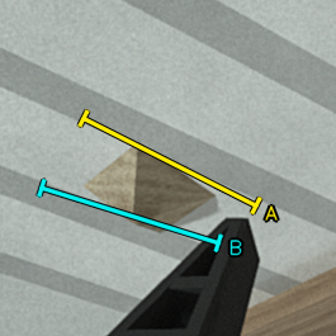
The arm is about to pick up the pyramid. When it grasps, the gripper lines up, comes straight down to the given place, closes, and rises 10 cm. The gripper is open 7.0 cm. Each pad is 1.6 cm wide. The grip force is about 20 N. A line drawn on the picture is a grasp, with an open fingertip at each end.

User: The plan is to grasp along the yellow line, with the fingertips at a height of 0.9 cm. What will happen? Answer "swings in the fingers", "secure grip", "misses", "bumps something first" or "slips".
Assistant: misses
